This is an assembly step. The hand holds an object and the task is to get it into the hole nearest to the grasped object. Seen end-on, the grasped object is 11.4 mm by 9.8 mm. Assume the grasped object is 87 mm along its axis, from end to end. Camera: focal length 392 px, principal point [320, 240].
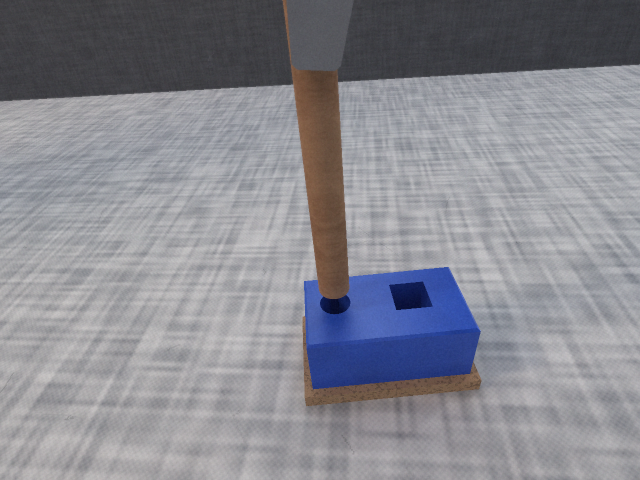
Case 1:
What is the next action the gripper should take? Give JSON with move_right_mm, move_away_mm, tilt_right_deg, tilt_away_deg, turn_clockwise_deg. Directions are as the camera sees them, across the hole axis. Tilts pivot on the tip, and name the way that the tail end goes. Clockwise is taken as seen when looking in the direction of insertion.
{"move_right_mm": 0.0, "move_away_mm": -0.1, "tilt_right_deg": 0, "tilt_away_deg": 2, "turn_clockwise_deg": -1}

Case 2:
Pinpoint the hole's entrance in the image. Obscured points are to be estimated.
[335, 302]

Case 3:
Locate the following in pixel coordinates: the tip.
[334, 288]

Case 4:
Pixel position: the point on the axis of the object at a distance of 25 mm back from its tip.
[328, 226]

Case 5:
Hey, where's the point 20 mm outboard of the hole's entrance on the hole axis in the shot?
[331, 256]

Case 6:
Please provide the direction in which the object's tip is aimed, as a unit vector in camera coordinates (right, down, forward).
[0.09, 0.78, 0.62]

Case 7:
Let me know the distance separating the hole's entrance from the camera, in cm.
13.1 cm

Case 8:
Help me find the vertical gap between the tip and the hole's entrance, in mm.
6.5

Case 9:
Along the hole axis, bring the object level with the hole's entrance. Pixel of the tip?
[335, 302]

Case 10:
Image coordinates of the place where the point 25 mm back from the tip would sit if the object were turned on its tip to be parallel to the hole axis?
[329, 224]

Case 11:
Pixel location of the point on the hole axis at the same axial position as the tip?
[334, 288]
